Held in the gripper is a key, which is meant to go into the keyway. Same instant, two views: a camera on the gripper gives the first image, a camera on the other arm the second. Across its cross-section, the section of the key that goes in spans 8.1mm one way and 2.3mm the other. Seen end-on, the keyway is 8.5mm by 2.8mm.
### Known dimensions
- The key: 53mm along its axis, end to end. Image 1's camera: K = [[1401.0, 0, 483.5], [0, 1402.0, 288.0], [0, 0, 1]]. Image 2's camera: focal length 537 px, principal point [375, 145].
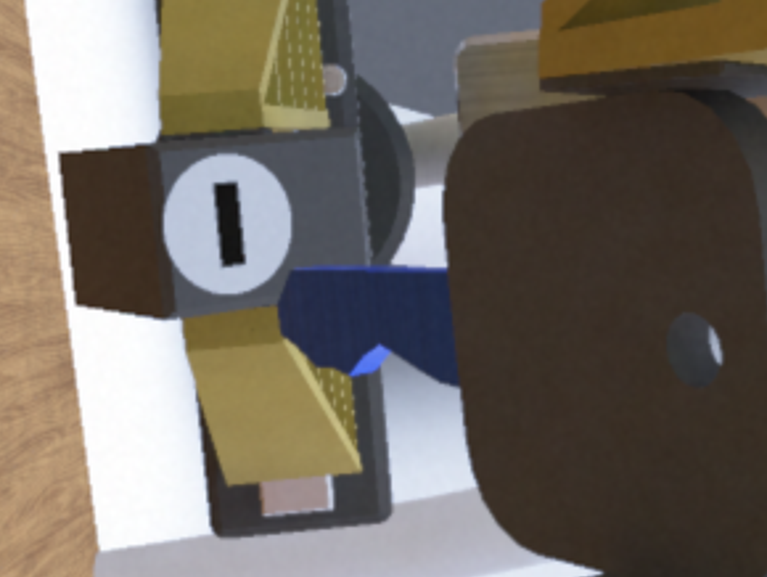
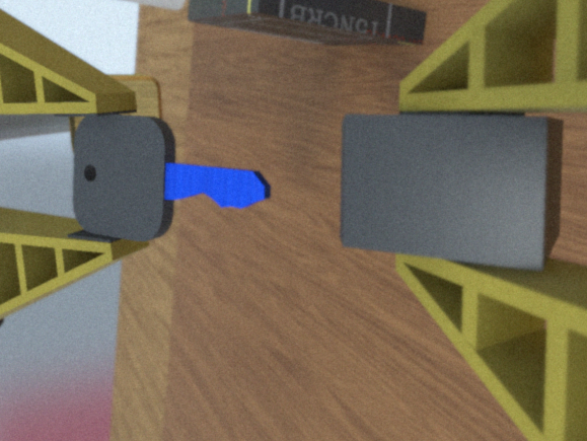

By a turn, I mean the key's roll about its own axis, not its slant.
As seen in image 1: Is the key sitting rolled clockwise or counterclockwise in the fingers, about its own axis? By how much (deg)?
6.8° counterclockwise
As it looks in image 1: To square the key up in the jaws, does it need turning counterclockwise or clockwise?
clockwise
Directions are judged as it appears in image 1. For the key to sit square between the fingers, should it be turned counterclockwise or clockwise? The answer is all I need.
clockwise
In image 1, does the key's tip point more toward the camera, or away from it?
away
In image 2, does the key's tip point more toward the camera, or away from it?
toward
